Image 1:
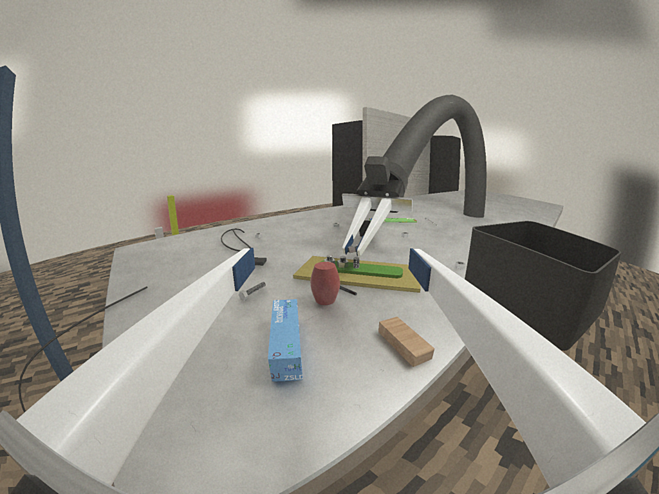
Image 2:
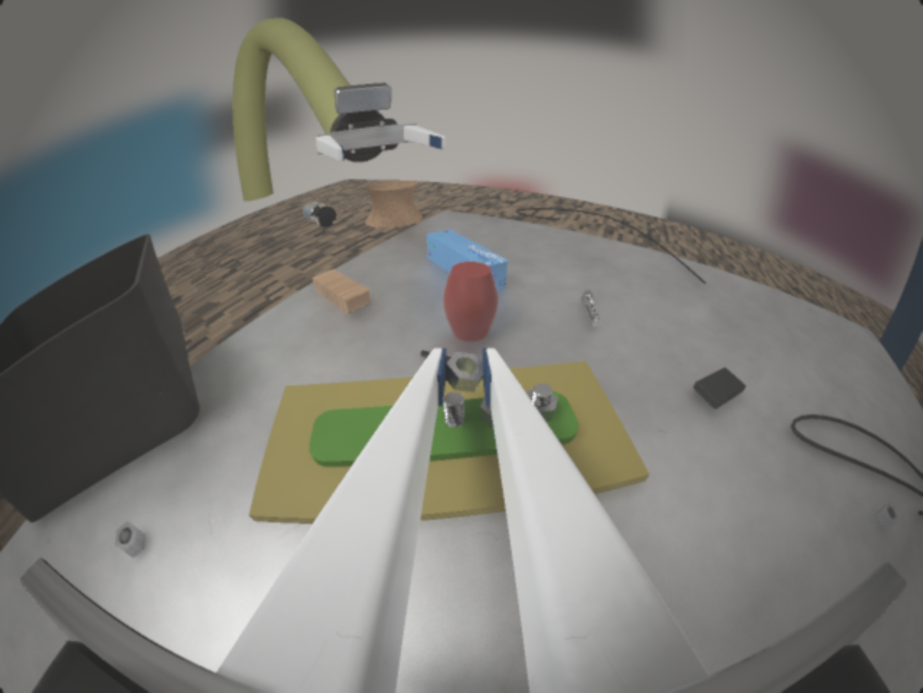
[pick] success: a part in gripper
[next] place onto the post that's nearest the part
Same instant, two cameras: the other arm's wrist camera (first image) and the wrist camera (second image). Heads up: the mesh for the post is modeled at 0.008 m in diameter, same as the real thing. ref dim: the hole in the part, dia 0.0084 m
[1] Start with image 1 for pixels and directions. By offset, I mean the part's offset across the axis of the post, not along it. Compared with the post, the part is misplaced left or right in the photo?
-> Left

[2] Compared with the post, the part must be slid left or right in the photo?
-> Right

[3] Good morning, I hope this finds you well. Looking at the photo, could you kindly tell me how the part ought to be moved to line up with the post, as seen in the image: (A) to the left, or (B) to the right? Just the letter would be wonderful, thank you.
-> B

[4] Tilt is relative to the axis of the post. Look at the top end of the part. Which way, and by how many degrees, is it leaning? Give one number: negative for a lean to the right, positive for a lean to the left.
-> +14°

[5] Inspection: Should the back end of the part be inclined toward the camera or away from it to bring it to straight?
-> The back end should be inclined 9° toward the camera.

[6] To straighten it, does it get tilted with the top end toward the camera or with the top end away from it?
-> Top toward

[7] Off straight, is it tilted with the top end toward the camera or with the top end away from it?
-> Top away
